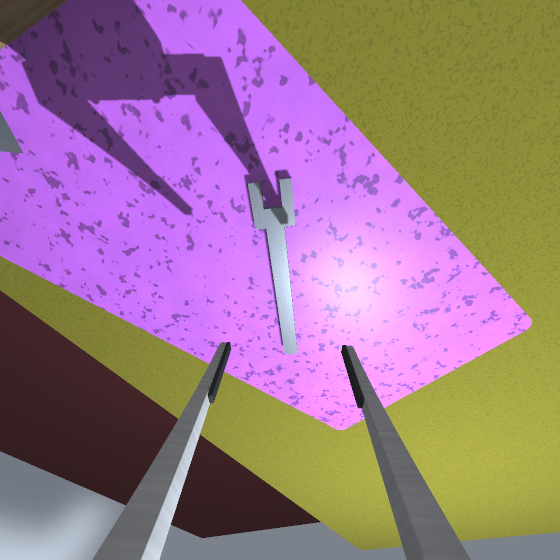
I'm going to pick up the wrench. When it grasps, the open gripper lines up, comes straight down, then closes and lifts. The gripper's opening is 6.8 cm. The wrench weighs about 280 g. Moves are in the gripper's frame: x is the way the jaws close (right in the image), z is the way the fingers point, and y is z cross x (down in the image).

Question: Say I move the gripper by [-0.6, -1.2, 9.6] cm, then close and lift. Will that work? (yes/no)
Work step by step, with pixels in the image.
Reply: Open fingertips: [247, 265] and [314, 266]
Their height above the table: 0.5 cm
Way in: clear.
The fingers overlap it by 0.4 cm from their tips.
Width at the pads: 1.6 cm
Once gripped, the pads press on it about 5° from head-on.
Weight: about 280 g
Center of mass: [281, 276], 1.1 cm horizontally from the middle of where it's gripped
The pads can hold that.
Answer: yes

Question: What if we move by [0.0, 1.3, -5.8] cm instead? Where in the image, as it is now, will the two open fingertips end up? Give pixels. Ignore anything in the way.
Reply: [197, 479] and [372, 487]

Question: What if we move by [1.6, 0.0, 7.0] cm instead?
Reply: [266, 289] and [341, 290]

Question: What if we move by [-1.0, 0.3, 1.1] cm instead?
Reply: [220, 335] and [321, 338]

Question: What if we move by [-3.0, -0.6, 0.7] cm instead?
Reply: [187, 329] and [292, 331]

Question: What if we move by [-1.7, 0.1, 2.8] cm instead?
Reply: [218, 317] and [309, 319]

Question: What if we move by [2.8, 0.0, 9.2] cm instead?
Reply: [281, 278] and [348, 279]

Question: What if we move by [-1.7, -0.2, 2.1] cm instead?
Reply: [214, 321] and [310, 323]
